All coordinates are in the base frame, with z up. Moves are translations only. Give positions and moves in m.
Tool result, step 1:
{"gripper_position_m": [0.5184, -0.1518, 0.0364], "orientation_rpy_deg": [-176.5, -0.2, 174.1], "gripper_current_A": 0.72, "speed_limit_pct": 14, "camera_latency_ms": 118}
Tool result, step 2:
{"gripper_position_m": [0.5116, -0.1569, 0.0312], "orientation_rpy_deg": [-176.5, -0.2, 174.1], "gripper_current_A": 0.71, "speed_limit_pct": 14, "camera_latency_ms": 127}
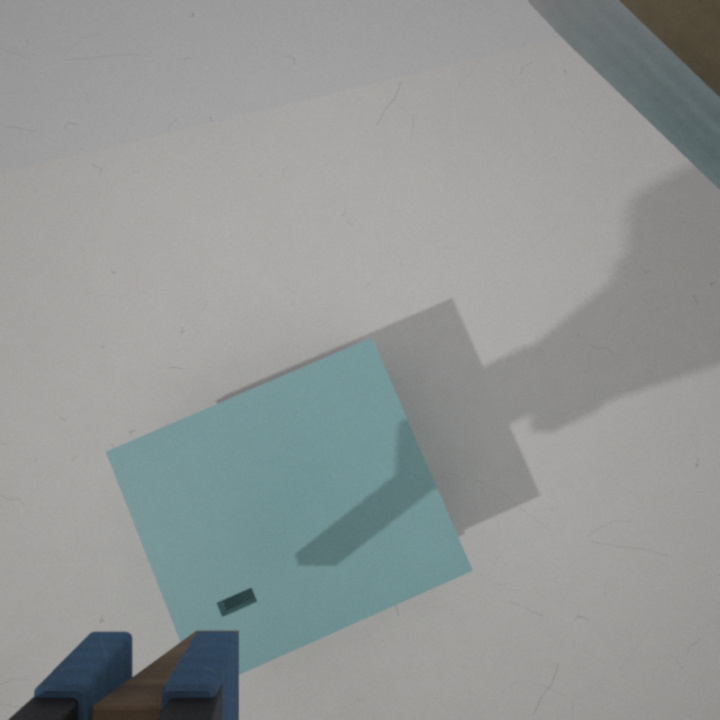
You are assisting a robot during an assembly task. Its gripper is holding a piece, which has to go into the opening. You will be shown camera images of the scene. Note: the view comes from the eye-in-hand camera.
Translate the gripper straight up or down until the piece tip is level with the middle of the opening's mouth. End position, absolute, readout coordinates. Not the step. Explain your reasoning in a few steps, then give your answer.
Now at [0.5116, -0.1569, 0.0312]
Move by [0.0000, 0.0000, -0.0205]
x: 0.5116 + 0.0000 = 0.5116
y: -0.1569 + 0.0000 = -0.1569
z: 0.0312 - 0.0205 = 0.0107
Final answer: [0.5116, -0.1569, 0.0107]
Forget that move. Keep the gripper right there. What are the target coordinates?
[0.5116, -0.1569, 0.0312]
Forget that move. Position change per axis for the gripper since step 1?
[-0.0068, -0.0051, -0.0052]
